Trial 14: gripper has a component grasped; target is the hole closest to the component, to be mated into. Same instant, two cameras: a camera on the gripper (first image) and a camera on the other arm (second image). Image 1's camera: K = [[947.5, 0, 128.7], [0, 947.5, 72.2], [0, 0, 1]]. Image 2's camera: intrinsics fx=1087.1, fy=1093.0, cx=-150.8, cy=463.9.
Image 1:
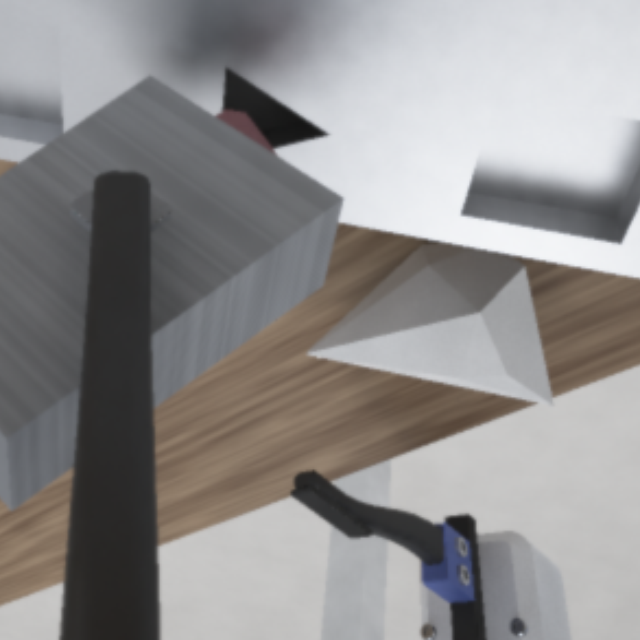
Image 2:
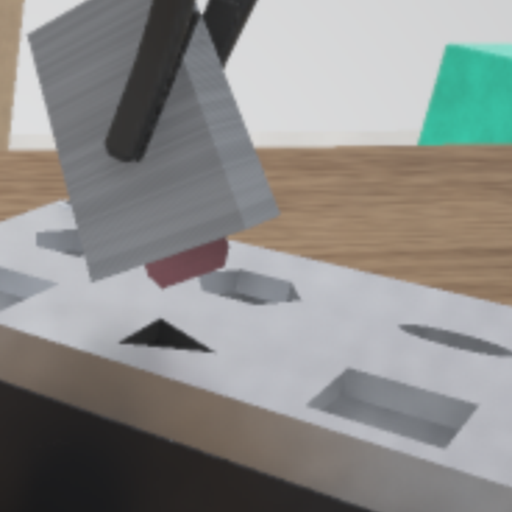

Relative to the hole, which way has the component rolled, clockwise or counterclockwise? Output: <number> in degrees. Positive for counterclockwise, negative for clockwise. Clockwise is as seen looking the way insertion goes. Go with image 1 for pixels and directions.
-1

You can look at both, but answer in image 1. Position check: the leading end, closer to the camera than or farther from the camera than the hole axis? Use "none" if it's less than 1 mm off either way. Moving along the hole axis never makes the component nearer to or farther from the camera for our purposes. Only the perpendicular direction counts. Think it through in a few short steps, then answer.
Image 1: leading end at (259, 158), hole at (257, 122)
Image 2: leading end at (192, 277), hole at (164, 337)
Let g be the gap along the axis, d the offset away from image 1's camera, and s the offset to the right in image 1
s ≈ 1.6 mm
In image 1 it looks 5.2 mm out along the axis: 0.64 g + 0.76 d - 0.01 s = 5.2
In image 2 it looks 13.4 mm out along the axis: 0.93 g - 0.32 d - 0.16 s = 13.4
Solving: g = 13.2 mm, d = -4.3 mm
So: closer

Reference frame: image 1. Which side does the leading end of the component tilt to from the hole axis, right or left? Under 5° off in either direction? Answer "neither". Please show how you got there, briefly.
Leading end at (259, 158)
30 mm back along its center line: (118, 256)
If it were straight, that would be at (226, 310)
The difference has a component of 118.3 px left
At about 7.56 px/mm, that's 118.3 / 7.56 = 15.6 mm
Its rear end leans asin(15.6 / 30) = 31° that way, so its leading end points right
So: right
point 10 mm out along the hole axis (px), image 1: (248, 161)
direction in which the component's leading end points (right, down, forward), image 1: [0.72, -0.39, 0.58]
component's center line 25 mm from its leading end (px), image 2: (155, 165)
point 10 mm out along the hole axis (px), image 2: (172, 294)
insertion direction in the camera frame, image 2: [-0.04, 0.87, 0.48]
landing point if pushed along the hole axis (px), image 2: (180, 334)
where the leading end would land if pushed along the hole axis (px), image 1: (271, 105)

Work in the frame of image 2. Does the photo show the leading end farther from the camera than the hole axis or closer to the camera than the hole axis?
farther

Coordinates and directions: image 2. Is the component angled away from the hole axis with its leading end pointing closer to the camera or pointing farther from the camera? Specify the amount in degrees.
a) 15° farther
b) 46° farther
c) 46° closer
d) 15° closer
d

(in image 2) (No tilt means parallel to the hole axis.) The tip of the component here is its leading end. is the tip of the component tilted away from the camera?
no

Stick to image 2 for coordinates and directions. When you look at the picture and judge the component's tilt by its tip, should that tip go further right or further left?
The tip should go further left.
